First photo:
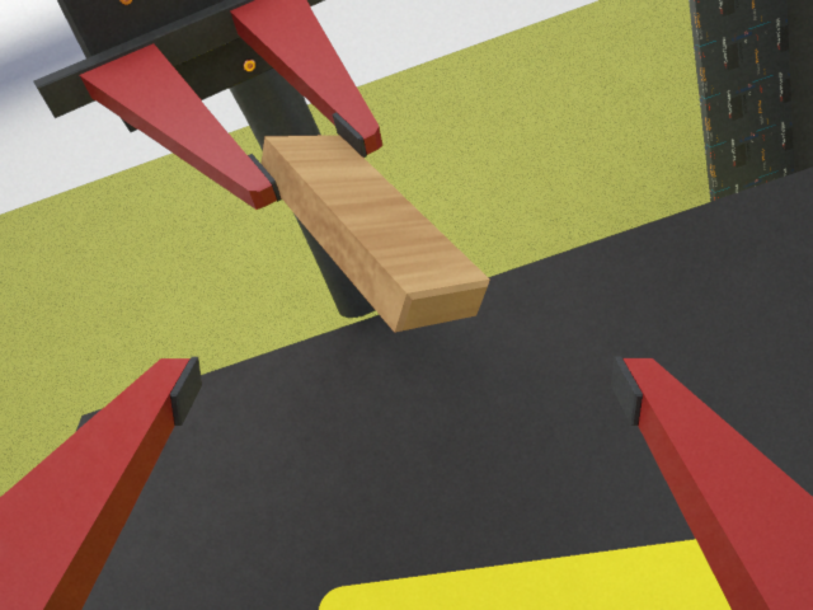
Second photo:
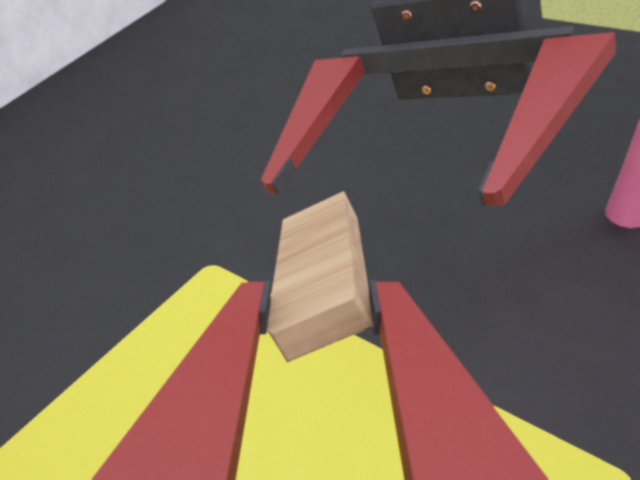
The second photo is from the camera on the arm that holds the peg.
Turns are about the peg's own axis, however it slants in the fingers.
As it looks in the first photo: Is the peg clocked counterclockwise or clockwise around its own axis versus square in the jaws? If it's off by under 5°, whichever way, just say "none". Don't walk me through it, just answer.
Clockwise
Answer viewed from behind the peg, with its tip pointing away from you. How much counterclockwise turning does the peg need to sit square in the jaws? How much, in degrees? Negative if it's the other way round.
-26.4
